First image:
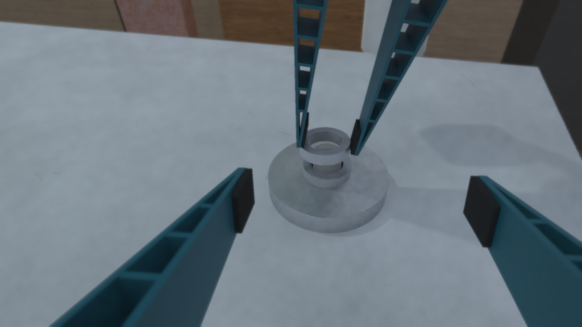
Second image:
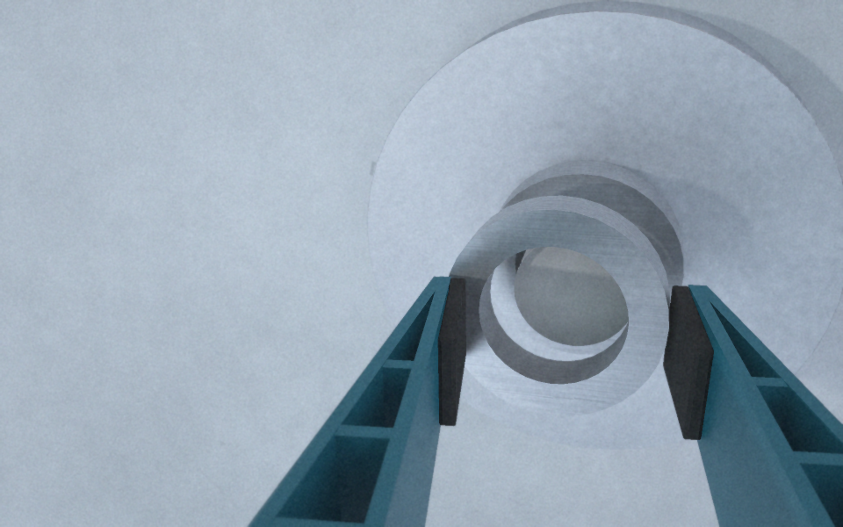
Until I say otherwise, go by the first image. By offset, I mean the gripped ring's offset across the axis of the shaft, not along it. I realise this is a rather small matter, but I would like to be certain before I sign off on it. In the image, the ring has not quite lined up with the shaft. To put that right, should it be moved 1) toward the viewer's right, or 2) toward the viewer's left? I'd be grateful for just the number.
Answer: 1

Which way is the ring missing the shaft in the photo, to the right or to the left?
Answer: It's missing it to the left.

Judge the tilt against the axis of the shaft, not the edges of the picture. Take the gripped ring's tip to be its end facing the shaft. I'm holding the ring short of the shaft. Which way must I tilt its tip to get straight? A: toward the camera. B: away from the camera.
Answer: B

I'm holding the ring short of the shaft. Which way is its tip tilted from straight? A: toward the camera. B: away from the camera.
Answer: A

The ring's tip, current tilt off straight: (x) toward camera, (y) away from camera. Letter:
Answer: x
